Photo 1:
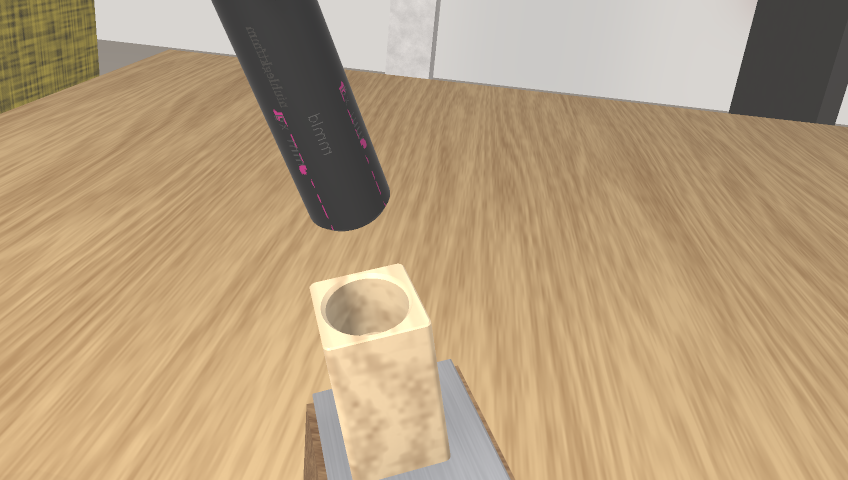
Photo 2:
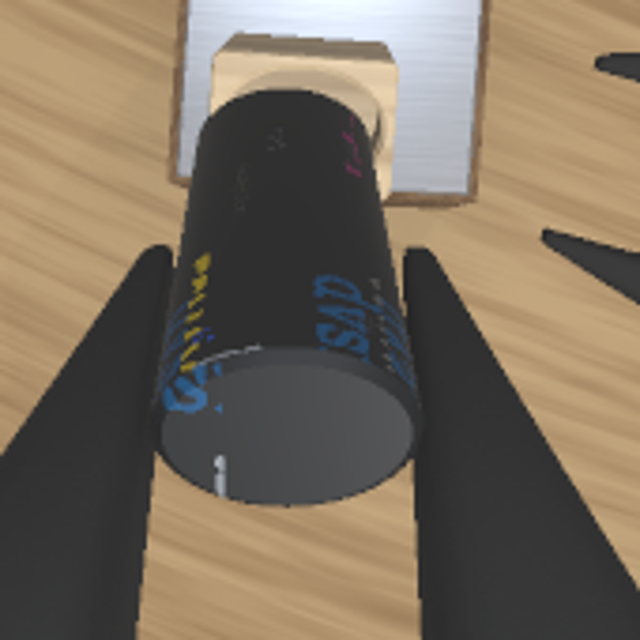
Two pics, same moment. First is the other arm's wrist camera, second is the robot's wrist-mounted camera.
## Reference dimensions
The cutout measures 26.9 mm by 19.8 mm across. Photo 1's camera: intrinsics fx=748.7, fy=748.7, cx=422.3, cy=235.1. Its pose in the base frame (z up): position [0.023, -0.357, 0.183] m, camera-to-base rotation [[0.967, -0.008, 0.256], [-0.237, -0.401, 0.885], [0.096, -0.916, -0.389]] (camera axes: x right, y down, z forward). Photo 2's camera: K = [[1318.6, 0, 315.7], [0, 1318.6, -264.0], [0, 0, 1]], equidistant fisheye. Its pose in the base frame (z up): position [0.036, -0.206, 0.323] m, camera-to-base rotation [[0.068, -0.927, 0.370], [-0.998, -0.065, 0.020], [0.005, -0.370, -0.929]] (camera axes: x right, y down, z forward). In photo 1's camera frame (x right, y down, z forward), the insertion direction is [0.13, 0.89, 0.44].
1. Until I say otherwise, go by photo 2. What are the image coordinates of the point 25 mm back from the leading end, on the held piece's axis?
(284, 208)
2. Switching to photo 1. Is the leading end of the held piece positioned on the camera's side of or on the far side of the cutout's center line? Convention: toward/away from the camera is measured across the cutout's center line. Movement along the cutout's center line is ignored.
Far side
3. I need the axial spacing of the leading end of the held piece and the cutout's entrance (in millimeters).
24
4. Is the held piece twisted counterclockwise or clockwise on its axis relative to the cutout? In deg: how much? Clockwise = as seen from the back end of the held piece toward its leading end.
4.0° counterclockwise
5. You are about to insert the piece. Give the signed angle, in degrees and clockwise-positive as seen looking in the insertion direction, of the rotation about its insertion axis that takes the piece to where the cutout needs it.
+4.0°
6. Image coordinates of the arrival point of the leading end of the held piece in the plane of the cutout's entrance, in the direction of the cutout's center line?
(368, 297)
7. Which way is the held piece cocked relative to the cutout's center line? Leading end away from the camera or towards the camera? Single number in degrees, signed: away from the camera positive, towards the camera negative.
3.8
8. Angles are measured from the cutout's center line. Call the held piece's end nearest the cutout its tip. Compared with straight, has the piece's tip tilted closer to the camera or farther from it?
Farther from the camera.
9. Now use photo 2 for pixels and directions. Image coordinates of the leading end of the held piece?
(283, 143)
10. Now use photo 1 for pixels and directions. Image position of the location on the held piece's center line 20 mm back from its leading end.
(318, 126)
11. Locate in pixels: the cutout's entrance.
(366, 302)
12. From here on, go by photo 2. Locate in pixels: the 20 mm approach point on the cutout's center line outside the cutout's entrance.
(298, 145)
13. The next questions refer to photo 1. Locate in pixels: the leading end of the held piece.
(350, 205)
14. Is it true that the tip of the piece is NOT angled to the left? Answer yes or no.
yes
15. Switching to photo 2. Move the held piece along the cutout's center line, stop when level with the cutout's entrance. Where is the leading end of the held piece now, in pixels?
(288, 121)
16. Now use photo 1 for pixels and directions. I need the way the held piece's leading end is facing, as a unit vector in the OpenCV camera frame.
[0.30, 0.81, 0.50]
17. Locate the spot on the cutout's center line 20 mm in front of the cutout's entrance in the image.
(352, 226)
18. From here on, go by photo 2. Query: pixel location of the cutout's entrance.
(301, 126)
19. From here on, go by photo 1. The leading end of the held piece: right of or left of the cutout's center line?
Right
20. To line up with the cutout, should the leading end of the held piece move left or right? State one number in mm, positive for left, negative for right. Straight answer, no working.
1
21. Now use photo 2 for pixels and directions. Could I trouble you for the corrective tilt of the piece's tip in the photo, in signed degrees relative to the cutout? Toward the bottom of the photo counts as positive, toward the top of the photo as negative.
+11.4°
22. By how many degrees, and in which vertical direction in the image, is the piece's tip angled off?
11.4° up
